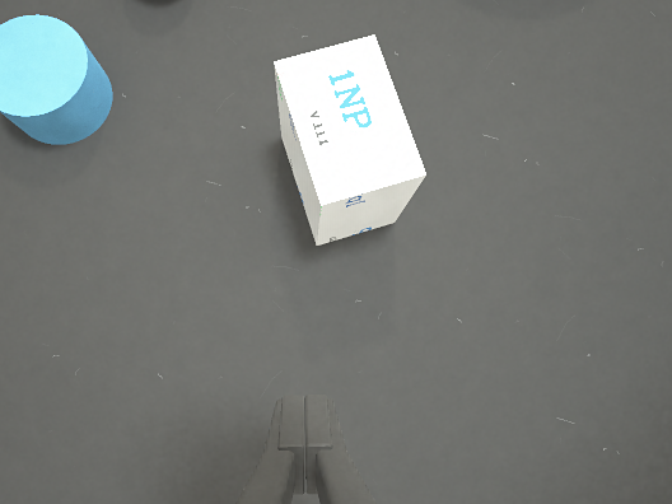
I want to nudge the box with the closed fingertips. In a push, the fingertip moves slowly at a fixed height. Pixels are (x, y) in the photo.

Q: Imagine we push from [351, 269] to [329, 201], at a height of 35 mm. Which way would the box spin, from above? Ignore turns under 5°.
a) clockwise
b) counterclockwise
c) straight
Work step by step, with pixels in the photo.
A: In the photo, it goes mostly up.
The center of mass is at [342, 152]. Projected to the push's height, it's at [341, 156].
The push's line passes left of the center of mass.
Pushing up, left of the center of mass, turns it clockwise.
Answer: a
